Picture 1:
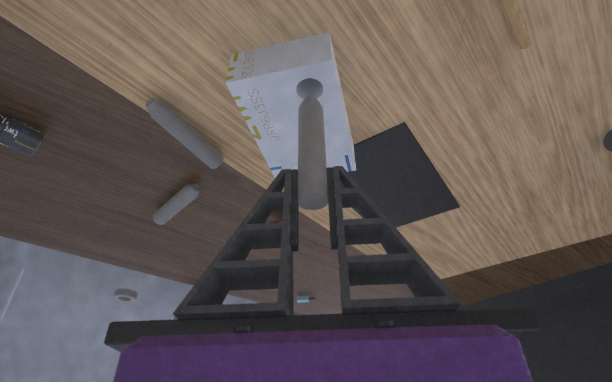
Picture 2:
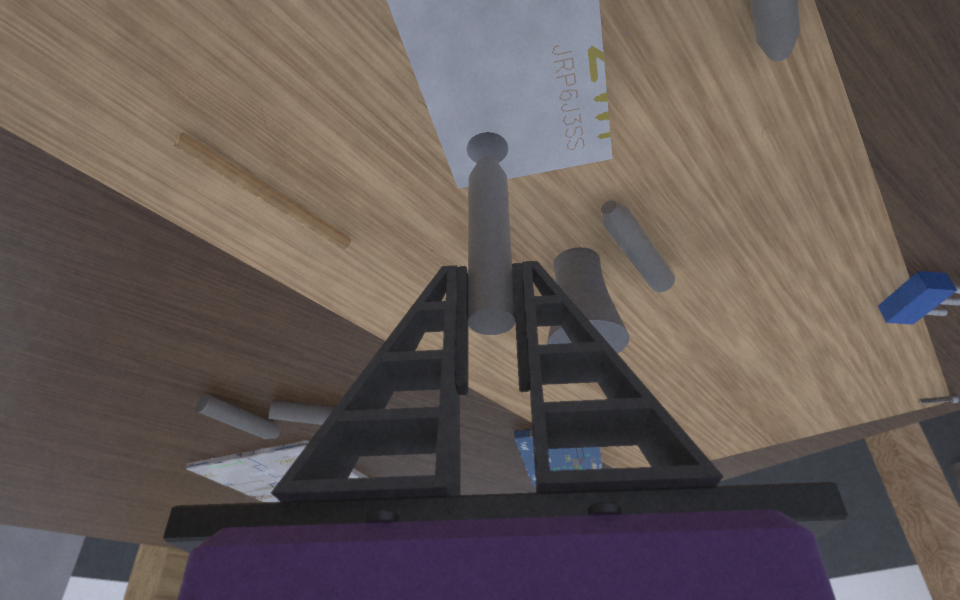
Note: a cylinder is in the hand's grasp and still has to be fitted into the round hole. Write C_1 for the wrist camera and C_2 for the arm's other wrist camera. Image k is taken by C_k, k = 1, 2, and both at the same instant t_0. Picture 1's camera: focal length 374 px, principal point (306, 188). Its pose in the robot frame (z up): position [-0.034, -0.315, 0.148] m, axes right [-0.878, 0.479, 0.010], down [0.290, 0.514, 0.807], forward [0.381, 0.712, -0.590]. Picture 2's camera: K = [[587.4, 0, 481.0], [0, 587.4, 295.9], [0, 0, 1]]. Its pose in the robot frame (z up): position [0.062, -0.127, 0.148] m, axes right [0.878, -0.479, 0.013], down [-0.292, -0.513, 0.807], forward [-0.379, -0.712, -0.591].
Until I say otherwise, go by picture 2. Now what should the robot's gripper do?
It's lined up and straight, so push it straight in.
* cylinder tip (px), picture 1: (310, 100)
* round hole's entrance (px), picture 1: (309, 89)
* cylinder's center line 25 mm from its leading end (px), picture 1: (311, 144)
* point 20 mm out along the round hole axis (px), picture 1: (310, 122)
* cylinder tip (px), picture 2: (487, 164)
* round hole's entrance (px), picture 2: (487, 149)
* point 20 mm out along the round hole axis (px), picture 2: (489, 200)
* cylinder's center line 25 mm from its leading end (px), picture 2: (489, 233)
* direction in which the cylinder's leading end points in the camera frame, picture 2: [-0.01, -0.81, 0.59]
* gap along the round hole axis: 7 mm
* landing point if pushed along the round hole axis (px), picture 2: (486, 148)
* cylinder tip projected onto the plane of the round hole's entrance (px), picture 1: (310, 90)
